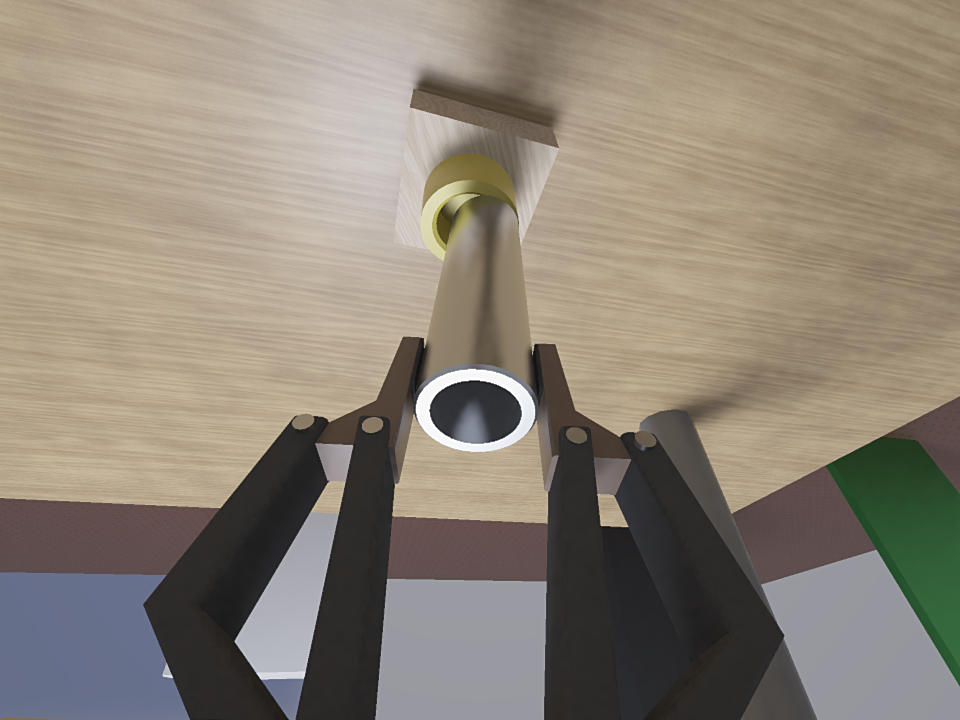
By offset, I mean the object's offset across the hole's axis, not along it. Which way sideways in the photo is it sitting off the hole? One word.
right

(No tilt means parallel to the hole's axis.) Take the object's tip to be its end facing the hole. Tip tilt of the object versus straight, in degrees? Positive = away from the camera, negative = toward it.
+11°

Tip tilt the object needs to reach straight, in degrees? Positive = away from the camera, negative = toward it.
-11°

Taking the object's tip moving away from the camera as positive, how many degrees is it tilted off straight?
11°

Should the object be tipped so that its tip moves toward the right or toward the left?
Its tip should move toward the left.

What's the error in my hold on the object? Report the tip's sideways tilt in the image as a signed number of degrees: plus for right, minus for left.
3°

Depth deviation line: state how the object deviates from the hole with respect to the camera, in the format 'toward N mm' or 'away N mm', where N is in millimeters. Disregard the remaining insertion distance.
toward 1 mm

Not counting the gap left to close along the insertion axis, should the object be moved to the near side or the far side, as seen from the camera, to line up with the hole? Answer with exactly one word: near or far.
far
